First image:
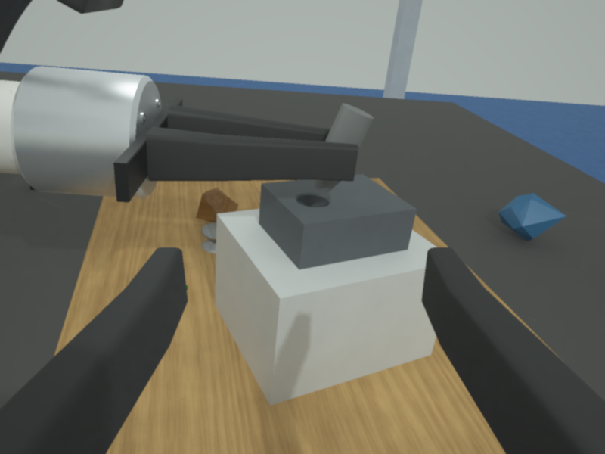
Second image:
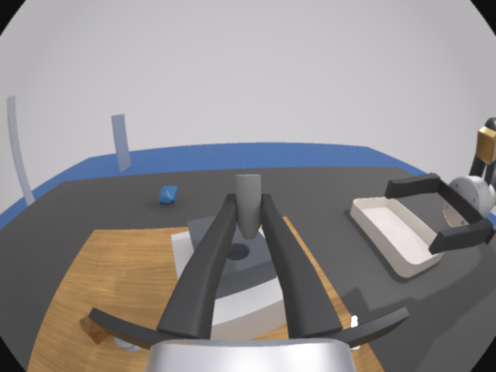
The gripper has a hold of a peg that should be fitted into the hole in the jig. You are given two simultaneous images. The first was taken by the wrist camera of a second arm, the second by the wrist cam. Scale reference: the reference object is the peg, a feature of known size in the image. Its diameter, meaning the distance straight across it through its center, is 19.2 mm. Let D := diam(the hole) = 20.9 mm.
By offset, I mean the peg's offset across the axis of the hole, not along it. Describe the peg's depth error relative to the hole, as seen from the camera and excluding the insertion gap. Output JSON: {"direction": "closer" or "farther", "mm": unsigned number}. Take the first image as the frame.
{"direction": "closer", "mm": 10.6}

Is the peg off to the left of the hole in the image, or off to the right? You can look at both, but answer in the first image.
It's off to the right.

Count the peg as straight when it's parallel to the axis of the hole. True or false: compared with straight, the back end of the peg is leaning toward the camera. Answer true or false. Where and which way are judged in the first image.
false

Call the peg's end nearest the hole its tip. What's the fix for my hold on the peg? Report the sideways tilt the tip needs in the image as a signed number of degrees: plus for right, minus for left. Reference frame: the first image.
17°

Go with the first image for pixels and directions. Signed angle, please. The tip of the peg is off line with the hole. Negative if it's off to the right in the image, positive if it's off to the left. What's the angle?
17°

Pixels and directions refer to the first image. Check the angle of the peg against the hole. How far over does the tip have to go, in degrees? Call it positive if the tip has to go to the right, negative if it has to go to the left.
+17°
